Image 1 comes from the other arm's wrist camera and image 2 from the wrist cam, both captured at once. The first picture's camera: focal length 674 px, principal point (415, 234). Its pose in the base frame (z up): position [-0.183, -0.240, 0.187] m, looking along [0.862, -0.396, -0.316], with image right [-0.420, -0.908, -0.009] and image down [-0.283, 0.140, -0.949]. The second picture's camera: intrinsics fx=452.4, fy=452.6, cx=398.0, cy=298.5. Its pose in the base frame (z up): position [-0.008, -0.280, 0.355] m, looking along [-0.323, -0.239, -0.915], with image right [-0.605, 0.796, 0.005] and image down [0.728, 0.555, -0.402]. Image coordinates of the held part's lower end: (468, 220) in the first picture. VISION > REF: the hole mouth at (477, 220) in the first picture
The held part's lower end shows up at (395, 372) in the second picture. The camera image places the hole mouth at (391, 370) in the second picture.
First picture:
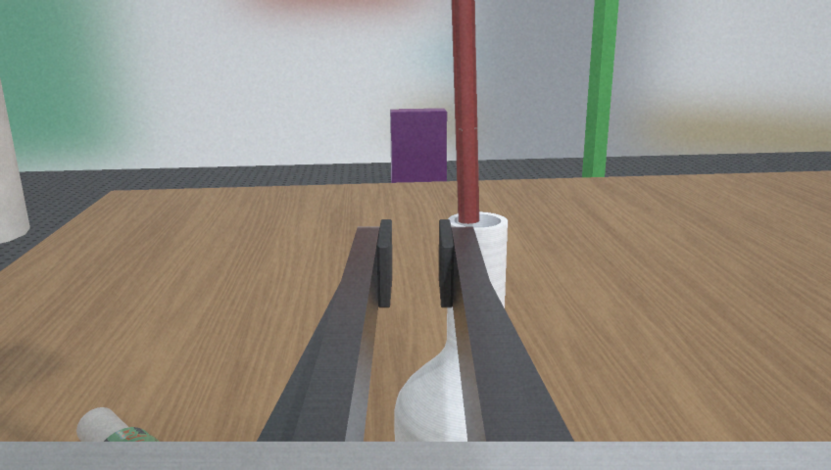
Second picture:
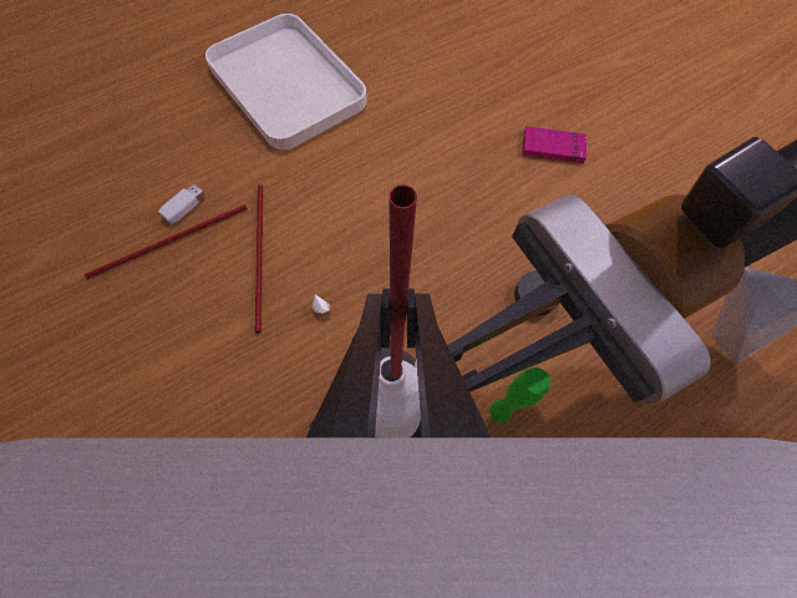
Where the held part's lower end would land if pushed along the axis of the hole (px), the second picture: (395, 373)
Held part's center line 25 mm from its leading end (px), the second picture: (396, 360)
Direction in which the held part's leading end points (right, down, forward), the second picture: [-0.01, 0.36, 0.93]

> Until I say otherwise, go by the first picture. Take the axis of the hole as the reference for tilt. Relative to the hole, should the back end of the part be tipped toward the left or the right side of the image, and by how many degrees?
Toward the right side, 2.4 degrees

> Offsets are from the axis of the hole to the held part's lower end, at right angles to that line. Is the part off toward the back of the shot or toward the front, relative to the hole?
Toward the front

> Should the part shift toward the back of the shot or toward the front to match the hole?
Toward the back
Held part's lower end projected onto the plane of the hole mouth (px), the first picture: (468, 221)
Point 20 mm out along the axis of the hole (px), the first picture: (479, 135)
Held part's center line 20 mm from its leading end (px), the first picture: (466, 134)

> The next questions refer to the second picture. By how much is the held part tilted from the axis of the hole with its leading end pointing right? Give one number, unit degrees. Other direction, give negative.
-0.5
